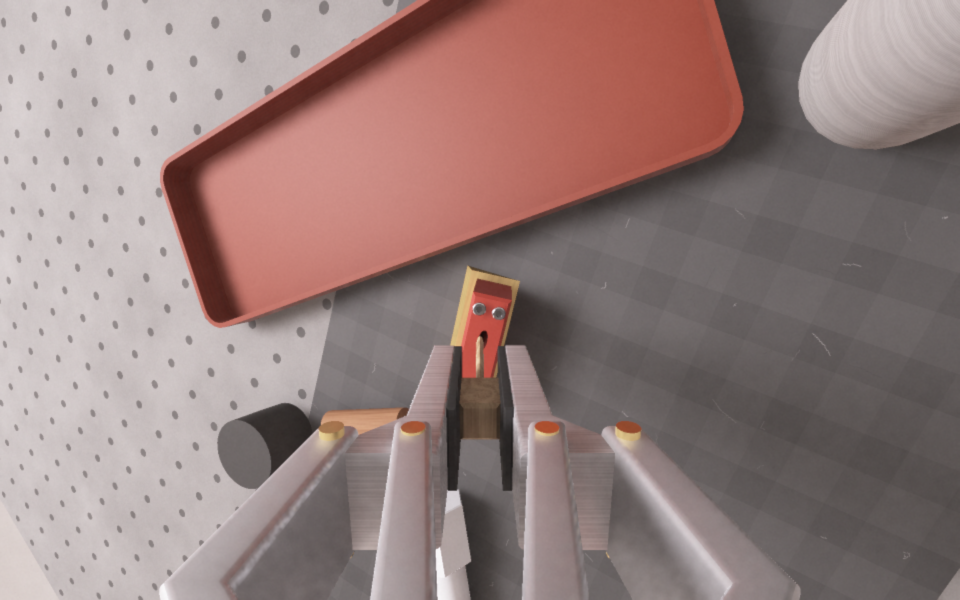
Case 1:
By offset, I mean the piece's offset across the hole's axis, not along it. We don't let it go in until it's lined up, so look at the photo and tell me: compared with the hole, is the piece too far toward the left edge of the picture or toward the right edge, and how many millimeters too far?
Toward the left edge, 1 mm
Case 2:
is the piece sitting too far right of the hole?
no
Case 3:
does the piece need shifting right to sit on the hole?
yes
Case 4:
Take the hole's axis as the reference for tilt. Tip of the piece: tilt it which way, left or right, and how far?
3° to the right
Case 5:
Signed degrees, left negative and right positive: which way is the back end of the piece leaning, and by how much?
+3°
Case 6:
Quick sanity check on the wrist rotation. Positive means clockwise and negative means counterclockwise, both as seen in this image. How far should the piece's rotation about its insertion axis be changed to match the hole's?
12°
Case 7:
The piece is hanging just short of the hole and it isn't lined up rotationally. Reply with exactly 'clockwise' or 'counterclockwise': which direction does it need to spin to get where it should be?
clockwise
